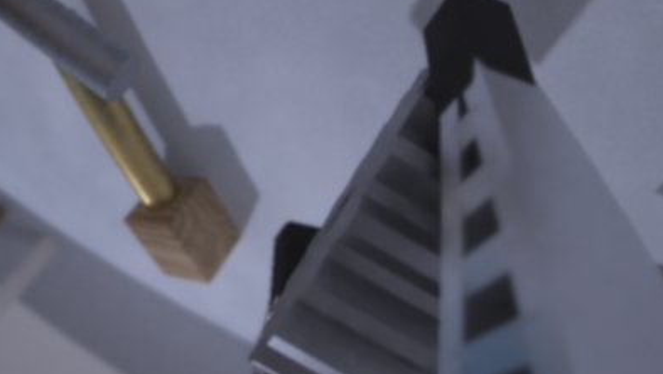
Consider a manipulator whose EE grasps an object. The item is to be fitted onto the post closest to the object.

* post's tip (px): (123, 79)
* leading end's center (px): (340, 208)
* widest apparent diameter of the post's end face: 55 px
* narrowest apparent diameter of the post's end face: 19 px
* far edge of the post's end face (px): (131, 84)
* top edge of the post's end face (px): (139, 56)
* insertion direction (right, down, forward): [-0.84, -0.54, 0.03]
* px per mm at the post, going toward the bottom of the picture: 7.2
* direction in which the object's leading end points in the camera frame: [-0.85, -0.52, 0.06]
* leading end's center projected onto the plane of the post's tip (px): (124, 66)

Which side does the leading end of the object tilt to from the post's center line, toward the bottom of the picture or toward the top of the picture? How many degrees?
down, 1°

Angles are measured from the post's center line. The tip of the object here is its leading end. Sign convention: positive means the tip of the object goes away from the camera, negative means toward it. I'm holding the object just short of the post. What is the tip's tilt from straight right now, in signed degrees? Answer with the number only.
2

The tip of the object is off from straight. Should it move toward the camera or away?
toward

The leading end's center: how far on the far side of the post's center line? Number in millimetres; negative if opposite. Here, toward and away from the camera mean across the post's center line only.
-2.6

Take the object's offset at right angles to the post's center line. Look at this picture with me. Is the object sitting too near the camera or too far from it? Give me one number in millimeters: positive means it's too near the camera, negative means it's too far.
+2.6 mm
